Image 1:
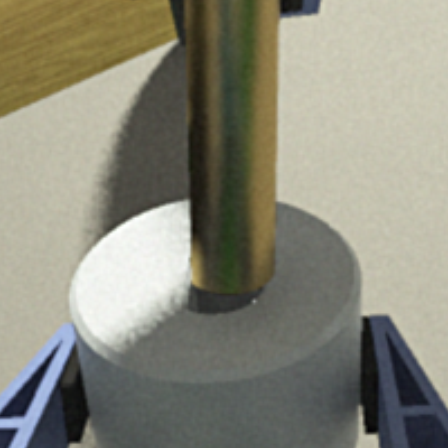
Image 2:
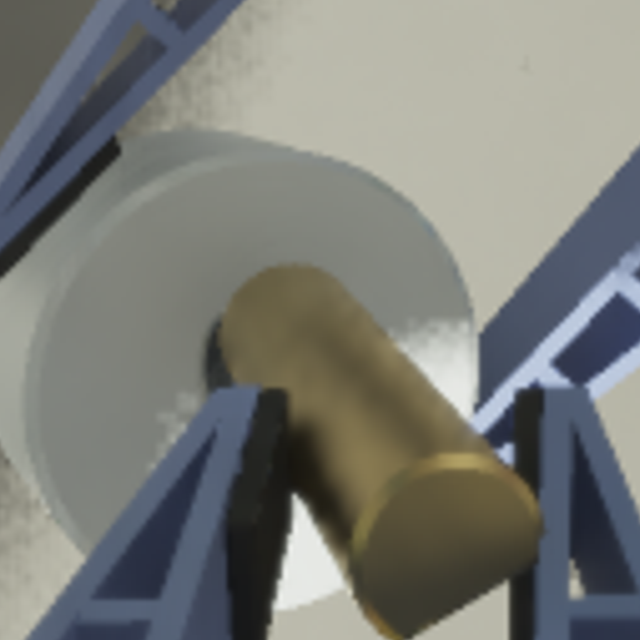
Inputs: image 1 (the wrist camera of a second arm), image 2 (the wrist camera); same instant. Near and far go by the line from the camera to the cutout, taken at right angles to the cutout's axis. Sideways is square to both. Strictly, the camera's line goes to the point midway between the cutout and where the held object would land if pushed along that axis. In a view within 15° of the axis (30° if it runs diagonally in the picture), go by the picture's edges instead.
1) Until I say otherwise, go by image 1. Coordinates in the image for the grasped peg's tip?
[230, 274]

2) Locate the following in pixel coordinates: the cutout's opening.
[217, 280]

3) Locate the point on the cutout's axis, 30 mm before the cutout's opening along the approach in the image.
[202, 105]

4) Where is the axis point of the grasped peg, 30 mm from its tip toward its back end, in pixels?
[229, 81]

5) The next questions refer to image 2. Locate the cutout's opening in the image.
[278, 363]

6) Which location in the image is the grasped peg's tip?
[288, 330]

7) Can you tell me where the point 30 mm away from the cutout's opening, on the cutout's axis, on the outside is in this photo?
[377, 423]

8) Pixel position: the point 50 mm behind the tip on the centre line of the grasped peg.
[399, 484]

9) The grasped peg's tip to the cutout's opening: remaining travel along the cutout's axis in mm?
3.3 mm

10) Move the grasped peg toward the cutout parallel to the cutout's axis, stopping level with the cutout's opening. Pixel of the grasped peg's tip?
[279, 325]

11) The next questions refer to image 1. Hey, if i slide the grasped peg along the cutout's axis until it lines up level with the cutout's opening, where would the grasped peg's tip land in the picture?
[231, 291]

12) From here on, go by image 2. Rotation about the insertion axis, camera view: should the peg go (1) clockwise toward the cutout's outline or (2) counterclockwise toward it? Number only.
2

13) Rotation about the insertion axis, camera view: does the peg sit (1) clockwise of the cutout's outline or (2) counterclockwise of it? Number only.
1

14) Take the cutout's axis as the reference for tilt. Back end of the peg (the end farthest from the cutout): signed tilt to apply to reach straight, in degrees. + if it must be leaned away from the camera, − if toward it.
4°

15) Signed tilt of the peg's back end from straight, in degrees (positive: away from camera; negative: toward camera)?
-4°
